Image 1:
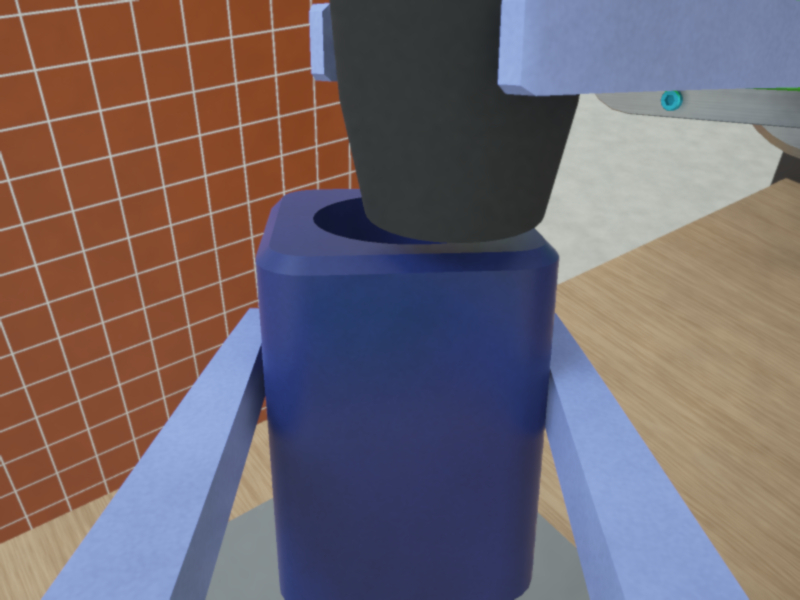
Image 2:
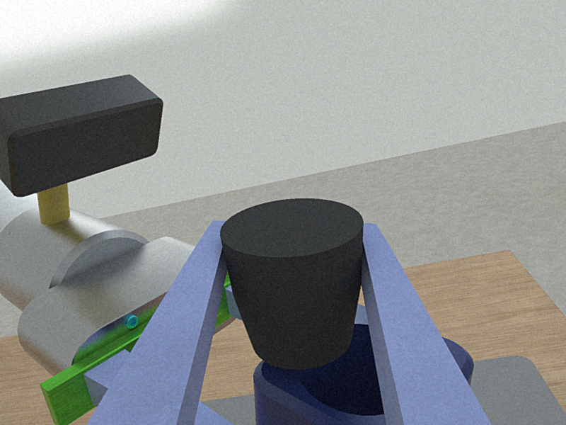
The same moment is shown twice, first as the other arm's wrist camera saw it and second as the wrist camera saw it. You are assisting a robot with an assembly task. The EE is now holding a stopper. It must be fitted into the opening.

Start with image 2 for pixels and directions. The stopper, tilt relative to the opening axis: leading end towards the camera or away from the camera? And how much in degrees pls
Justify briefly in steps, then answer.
If it were straight, the stopper would be seen about 50° from end-on
It's seen about 54° from end-on
Its rear end leans 54 - 50 = 4° away from the camera, so its leading end points towards the camera
=> Towards, 4°
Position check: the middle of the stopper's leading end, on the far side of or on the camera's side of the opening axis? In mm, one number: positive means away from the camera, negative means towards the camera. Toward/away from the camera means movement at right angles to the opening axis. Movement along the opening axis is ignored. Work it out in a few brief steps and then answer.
Image 2: leading end at (301, 336), opening at (360, 364)
Image 1: leading end at (454, 208), opening at (411, 216)
Let g be the gap along the axis, d the offset away from image 2's camera, and s the offset to the right in image 2
s ≈ -16.2 mm
In image 2 it looks 5.6 mm out along the axis: 0.74 g + 0.67 d + 0.05 s = 5.6
In image 1 it looks 1.2 mm out along the axis: 0.97 g - 0.15 d + 0.2 s = 1.2
Solving: g = 5.2 mm, d = 3.9 mm
=> 3.9
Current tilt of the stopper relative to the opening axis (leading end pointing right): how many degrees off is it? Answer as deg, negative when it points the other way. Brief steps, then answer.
Leading end at (301, 336)
30 mm back along its center line: (292, 238)
If it were straight, that would be at (301, 241)
The difference has a component of 9.6 px left
At about 3.97 px/mm, that's 9.6 / 3.97 = 2.4 mm
Its rear end leans asin(2.4 / 30) = 5° that way, so its leading end points right
=> 5
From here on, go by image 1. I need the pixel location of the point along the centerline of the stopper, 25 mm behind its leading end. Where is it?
(459, 37)
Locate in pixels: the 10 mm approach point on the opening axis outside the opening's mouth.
(412, 159)
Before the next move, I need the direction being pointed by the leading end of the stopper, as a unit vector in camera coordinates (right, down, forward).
[0.00, 0.89, 0.46]
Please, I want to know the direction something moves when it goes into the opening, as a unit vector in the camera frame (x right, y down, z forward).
[0.00, 0.93, 0.36]
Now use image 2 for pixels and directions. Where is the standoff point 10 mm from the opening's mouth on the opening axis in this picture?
(362, 335)
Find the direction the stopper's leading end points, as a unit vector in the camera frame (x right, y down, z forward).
[0.09, 0.92, 0.38]
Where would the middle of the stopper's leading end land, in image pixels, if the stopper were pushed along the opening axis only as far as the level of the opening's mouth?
(301, 351)
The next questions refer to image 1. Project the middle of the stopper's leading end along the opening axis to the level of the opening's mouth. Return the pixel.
(453, 241)
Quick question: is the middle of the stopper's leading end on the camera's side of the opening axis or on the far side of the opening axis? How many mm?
Camera's side, 15.1 mm
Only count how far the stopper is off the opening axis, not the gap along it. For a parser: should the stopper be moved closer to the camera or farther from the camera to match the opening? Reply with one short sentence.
It should be moved farther from the camera.
